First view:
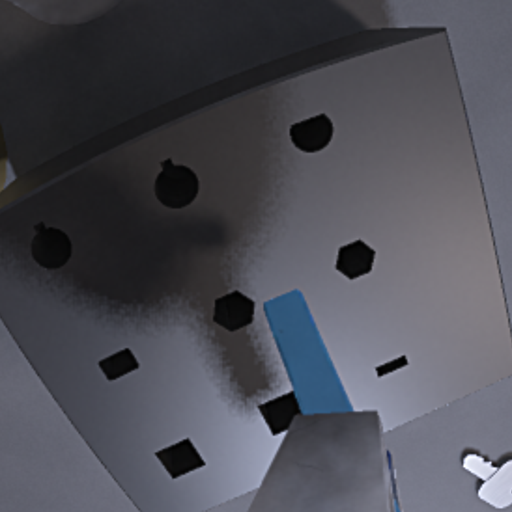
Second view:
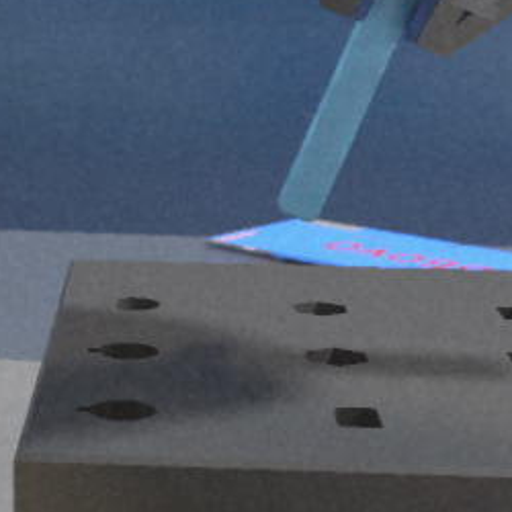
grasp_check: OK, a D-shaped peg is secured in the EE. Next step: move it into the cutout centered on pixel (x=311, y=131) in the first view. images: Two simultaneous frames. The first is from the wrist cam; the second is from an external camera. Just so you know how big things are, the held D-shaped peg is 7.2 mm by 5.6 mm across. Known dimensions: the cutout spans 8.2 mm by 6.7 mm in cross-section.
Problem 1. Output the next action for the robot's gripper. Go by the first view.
Swing the D-shaped peg's back end 5 degrees left and 20 degrees toward the top of the picture, pivoting on its leading end. Shift the D-shaped peg 10.1 mm right and 25.4 mm toward the top of the picture. Then slide it straight in.
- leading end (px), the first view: x=282, y=301
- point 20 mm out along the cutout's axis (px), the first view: x=337, y=149
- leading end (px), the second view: x=290, y=212
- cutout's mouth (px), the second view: x=133, y=303
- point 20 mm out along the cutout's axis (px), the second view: x=136, y=173
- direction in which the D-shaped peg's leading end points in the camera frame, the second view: [-0.37, 0.89, 0.29]
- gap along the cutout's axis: 17.7 mm
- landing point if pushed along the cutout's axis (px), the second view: x=284, y=336
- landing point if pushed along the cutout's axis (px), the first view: x=268, y=264
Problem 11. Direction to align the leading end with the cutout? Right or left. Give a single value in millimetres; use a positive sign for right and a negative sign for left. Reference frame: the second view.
-22.2
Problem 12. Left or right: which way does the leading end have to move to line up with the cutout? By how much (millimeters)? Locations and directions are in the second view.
22.2 mm left
